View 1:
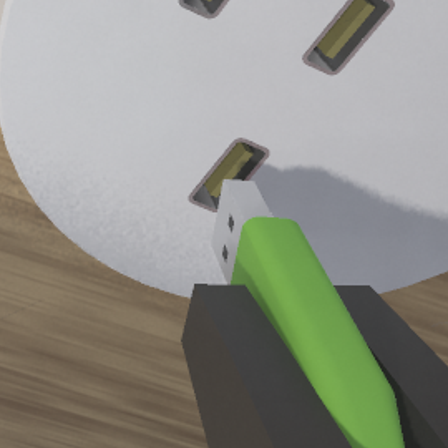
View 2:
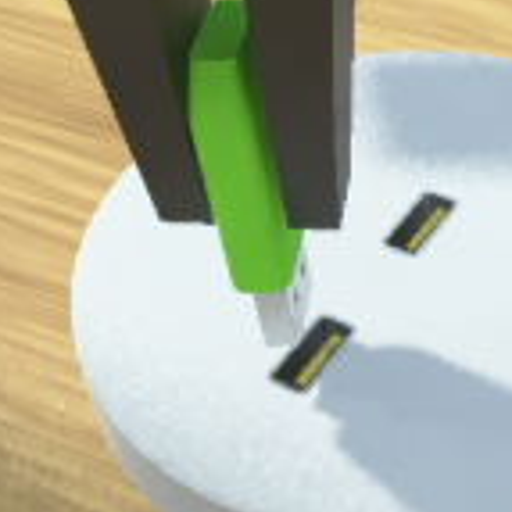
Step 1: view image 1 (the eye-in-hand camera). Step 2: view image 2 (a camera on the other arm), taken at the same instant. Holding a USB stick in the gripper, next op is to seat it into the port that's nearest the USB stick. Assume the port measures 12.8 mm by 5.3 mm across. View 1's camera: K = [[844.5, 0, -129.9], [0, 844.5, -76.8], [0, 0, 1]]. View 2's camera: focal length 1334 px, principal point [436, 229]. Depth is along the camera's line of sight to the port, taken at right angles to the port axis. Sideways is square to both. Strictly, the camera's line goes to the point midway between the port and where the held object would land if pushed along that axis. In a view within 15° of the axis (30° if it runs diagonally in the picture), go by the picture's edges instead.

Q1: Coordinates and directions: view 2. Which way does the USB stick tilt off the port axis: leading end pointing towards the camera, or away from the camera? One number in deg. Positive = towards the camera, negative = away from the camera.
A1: 5
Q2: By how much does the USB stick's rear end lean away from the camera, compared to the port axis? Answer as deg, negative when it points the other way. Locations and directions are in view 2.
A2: 5
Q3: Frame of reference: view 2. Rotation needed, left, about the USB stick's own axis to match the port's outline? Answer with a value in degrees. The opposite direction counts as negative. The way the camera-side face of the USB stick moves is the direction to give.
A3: 25
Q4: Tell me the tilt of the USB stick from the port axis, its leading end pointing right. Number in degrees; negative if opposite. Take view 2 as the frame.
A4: 3
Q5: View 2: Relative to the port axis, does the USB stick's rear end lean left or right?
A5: left
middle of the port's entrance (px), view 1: [228, 175]
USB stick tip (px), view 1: [232, 213]
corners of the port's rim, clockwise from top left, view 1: [238, 140], [267, 152], [218, 210], [190, 198]
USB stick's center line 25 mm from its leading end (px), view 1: [296, 350]
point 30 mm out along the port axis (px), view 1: [318, 339]
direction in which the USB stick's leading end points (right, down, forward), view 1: [0.09, -0.34, 0.94]
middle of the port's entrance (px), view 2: [313, 352]
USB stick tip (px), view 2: [290, 315]
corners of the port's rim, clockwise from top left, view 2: [322, 315], [354, 328], [302, 392], [270, 377]
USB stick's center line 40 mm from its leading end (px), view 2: [230, 57]
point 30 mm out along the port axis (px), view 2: [290, 188]
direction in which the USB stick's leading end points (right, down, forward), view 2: [0.10, 0.76, 0.64]
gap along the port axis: 7.8 mm
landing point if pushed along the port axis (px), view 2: [295, 354]
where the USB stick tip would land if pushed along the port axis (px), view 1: [213, 177]
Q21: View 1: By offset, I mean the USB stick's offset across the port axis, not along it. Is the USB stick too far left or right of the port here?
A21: left
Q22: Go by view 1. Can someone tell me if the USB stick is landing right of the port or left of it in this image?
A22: It's landing left of it.
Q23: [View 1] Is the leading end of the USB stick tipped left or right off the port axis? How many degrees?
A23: right, 2 deg
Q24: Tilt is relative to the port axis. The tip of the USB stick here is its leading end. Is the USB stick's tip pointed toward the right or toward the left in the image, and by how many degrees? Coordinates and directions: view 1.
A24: Toward the right, 2°
